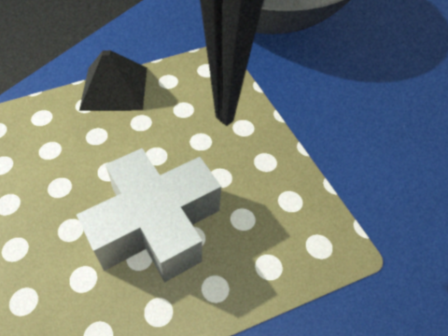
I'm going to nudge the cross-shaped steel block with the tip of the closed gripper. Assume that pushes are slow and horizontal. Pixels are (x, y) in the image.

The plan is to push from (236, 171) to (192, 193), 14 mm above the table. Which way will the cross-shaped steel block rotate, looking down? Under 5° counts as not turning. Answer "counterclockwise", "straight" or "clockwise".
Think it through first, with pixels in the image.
In the image, it goes mostly left.
The center of mass is at (152, 212).
The push's line passes through the center of mass.
Pushing left, through the center of mass, slides it with almost no turn.
Answer: straight
